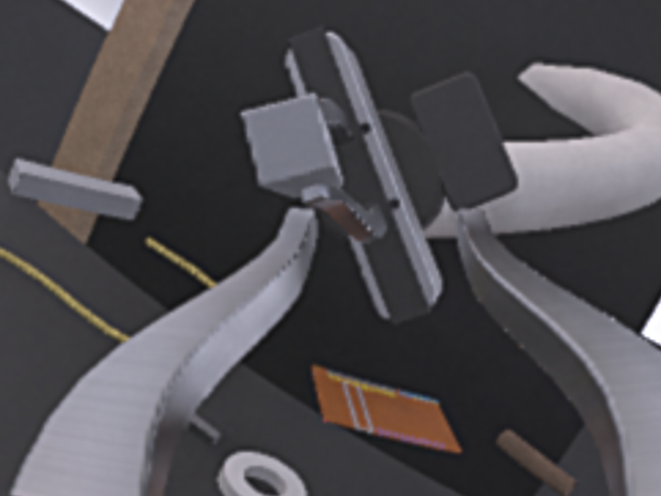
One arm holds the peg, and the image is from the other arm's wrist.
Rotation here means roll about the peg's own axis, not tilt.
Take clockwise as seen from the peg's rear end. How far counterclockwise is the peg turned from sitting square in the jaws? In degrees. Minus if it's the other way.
4.5
